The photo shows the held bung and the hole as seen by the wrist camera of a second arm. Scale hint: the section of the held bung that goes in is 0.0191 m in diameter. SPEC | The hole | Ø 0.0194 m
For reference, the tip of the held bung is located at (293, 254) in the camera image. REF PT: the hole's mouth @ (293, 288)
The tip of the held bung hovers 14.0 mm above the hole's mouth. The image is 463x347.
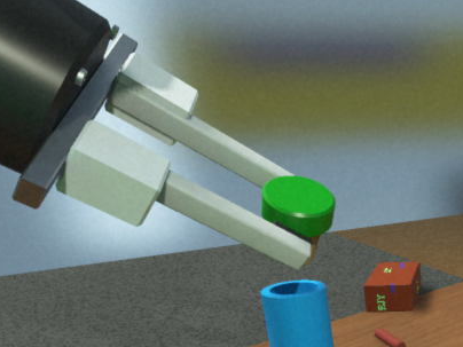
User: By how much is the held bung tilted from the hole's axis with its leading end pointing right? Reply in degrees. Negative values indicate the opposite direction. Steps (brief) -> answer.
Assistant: Leading end at (293, 254)
20 mm back along its center line: (297, 214)
If it were straight, that would be at (286, 205)
The difference has a component of 10.0 px right
At about 2.64 px/mm, that's 10.0 / 2.64 = 3.8 mm
Its top leans asin(3.8 / 20) = 11° that way, so its leading end points left
Answer: -11

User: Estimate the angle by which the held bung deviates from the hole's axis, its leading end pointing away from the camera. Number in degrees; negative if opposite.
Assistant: +28

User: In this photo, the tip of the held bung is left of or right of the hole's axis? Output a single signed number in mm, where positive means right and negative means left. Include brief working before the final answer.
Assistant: Leading end at (293, 254), hole at (293, 288)
Gap along the axis ≈ 14.0 mm
Pushed straight in, it lands at (298, 287)
Its miss has a component of 5.1 px right
Scale that way ≈ 2.48 px/mm
Offset = 5.1 / 2.48 = 2.1 mm
Answer: +2.1

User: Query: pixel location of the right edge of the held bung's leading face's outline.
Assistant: (313, 255)

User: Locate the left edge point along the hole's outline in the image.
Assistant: (269, 290)

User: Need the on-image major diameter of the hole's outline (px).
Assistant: 48 px

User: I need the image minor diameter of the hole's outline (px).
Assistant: 12 px

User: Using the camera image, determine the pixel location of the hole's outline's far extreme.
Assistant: (292, 282)

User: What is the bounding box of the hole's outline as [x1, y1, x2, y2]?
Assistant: [269, 282, 317, 294]

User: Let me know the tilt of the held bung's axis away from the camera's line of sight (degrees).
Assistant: 51°

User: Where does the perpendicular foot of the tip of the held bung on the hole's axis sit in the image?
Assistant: (288, 255)

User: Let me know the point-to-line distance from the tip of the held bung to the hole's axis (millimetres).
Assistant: 2.2 mm

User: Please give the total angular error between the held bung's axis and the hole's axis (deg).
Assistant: 30°
